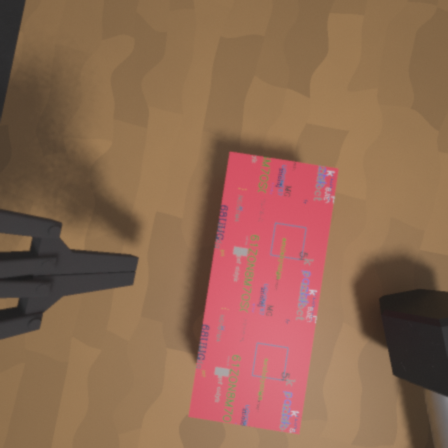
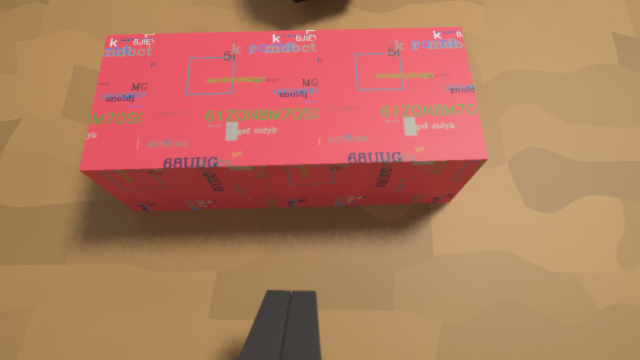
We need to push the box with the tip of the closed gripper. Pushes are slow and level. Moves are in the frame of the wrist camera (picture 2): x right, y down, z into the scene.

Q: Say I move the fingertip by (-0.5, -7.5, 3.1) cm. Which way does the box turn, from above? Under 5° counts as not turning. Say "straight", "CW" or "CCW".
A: straight

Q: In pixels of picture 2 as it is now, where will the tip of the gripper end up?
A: (285, 103)

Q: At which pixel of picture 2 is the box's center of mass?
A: (289, 124)

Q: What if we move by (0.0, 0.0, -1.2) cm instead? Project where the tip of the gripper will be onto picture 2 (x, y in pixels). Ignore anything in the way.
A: (288, 313)

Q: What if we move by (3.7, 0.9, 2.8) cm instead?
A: (384, 305)

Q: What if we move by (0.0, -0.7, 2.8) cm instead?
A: (295, 266)

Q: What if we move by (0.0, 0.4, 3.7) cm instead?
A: (297, 286)

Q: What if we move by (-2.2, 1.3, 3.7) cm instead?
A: (247, 308)
